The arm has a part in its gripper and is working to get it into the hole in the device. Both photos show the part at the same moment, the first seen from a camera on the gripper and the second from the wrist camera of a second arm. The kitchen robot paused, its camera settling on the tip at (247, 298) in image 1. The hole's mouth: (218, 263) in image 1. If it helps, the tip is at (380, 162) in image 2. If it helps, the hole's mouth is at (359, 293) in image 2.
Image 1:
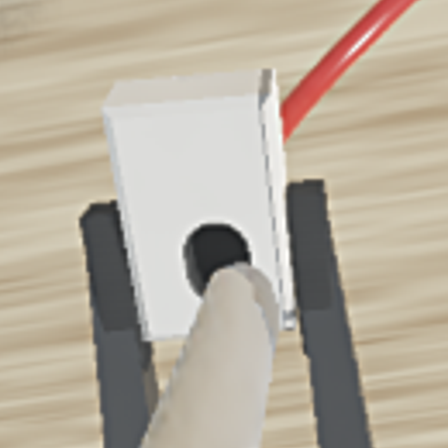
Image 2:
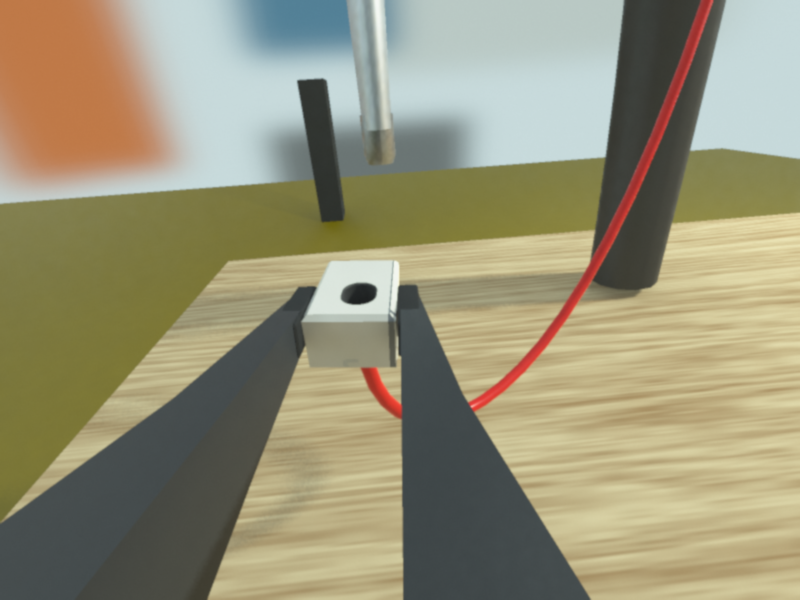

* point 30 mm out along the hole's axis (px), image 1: (202, 353)
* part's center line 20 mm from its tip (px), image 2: (371, 65)
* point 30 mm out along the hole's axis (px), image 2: (349, 179)
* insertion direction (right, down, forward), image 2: [0.02, 0.86, 0.50]
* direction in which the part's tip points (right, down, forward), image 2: [0.07, 0.87, 0.49]
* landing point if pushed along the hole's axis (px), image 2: (385, 279)
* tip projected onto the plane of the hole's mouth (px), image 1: (258, 208)
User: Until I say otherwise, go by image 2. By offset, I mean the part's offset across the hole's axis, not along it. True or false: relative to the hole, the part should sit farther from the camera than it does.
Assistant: False
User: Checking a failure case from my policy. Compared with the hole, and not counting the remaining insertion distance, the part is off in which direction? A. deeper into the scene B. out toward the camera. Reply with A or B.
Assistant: A
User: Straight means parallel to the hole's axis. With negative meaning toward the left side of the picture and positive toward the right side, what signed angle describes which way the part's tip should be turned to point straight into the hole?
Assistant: -3°
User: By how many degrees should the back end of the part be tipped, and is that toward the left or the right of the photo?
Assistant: 3°, toward the right.
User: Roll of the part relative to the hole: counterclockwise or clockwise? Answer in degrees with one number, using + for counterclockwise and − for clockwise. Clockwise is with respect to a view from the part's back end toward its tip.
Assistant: 10
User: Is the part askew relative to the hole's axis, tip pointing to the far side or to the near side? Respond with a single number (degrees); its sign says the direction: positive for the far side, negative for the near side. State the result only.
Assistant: -1
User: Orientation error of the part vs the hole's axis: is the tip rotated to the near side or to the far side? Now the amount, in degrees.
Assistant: near side, 1°
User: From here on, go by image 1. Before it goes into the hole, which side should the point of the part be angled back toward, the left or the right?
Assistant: It should be angled back toward the left.
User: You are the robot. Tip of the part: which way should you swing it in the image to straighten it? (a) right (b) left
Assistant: b
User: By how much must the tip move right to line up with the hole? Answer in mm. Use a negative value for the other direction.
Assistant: -4.5
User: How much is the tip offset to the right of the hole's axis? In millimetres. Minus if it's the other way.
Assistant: 4.5
